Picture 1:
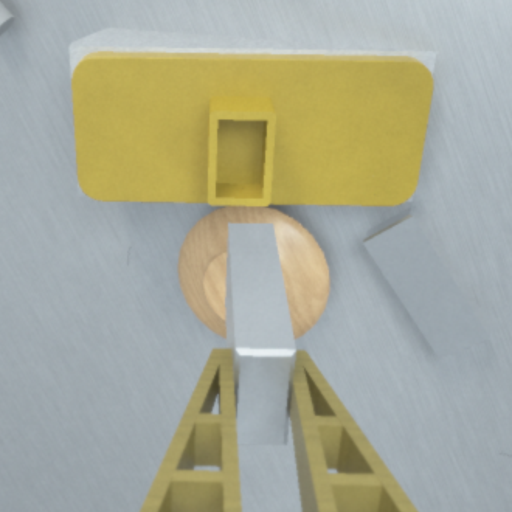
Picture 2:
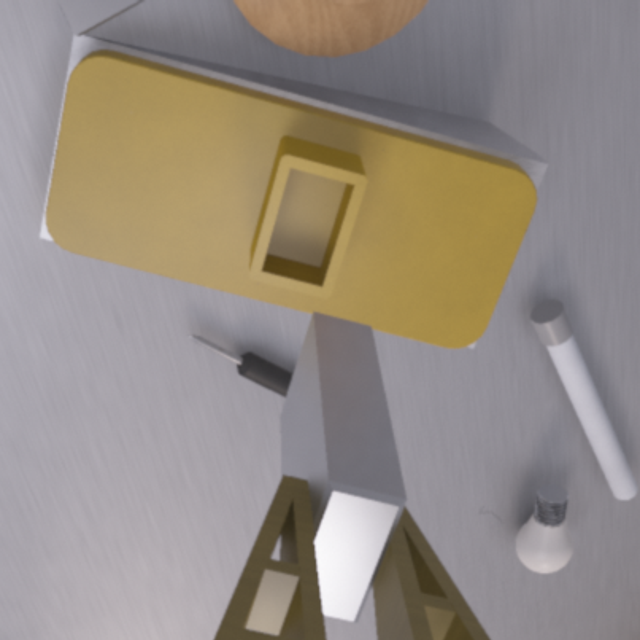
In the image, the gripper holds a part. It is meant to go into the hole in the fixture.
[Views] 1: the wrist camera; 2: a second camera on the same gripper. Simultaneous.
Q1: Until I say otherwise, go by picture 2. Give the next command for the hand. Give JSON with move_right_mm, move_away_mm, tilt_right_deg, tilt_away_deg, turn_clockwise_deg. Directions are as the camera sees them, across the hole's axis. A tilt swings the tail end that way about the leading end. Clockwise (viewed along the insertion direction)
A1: {"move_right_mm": -0.9, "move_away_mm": -0.4, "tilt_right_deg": 0, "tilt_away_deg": 0, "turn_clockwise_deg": 0}
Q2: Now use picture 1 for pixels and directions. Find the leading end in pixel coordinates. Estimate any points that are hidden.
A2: [248, 262]
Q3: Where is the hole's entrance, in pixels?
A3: [240, 160]
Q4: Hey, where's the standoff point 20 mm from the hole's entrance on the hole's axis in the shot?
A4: [243, 179]
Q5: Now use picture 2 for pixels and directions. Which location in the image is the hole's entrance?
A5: [306, 229]
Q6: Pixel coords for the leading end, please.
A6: [324, 369]
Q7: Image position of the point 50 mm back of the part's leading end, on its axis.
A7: [339, 512]
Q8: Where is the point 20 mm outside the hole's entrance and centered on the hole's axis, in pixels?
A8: [309, 255]
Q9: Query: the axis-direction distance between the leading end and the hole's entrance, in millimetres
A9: 83 mm
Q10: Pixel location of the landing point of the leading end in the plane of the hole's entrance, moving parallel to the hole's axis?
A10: [310, 230]
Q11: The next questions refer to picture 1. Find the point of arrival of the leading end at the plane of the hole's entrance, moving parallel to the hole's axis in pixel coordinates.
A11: [237, 159]
